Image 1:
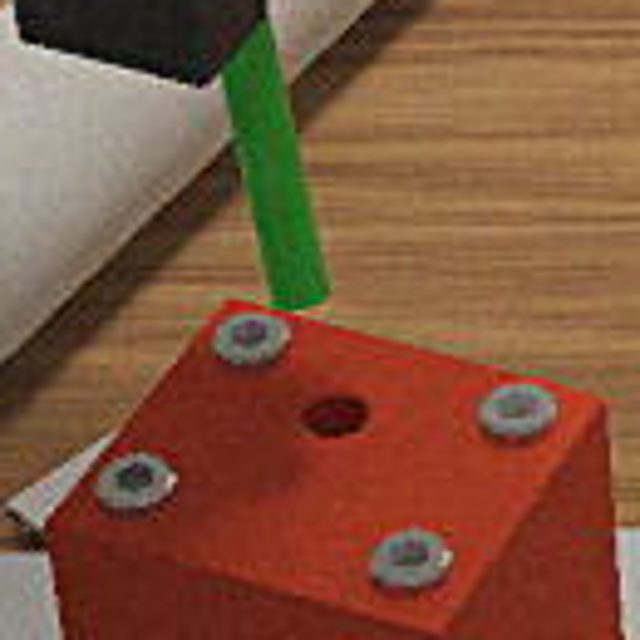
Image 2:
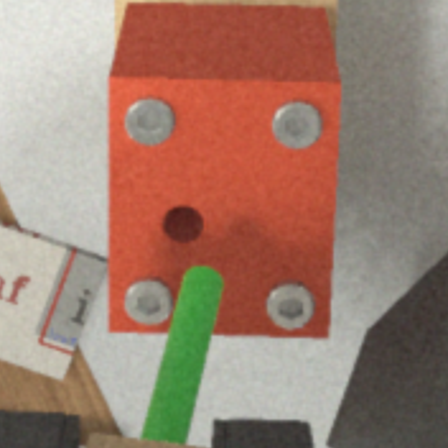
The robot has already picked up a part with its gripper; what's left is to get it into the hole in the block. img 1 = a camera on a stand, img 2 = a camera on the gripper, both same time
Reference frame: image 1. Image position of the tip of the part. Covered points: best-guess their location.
x=301, y=296
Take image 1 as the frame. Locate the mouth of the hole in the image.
x=336, y=414
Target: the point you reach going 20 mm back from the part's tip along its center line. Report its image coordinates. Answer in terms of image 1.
x=252, y=81
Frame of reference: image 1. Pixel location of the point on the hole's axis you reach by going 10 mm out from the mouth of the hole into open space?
x=325, y=324
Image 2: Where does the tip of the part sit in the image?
x=203, y=282
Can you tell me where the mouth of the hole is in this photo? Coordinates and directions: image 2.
x=183, y=225
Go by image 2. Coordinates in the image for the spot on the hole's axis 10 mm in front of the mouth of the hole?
x=180, y=260
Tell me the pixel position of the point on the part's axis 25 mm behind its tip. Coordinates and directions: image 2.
x=165, y=433
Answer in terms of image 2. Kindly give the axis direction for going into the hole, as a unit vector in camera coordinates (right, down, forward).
[0.03, -0.27, 0.96]
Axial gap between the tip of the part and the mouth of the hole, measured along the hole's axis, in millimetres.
15 mm
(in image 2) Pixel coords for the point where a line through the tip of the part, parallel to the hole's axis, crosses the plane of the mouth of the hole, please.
x=205, y=226
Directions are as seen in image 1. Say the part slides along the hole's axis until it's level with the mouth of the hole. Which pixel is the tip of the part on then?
x=317, y=436
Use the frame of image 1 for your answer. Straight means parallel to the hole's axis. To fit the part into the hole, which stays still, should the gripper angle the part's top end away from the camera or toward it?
Angle the top end 14 degrees toward the camera.
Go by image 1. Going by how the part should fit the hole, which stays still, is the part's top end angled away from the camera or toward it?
The top end is angled 14 degrees away from the camera.
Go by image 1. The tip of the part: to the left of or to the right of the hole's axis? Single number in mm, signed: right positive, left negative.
-2
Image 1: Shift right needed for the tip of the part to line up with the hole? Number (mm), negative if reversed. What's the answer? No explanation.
2
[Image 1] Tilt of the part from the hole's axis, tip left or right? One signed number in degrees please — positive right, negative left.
5
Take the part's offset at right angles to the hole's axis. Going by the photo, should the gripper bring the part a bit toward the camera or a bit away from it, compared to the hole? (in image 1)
A bit away from the camera, 2 mm.
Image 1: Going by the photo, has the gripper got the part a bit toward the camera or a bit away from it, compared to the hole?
A bit toward the camera, 2 mm.
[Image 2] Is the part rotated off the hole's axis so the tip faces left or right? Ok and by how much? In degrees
right, 8°
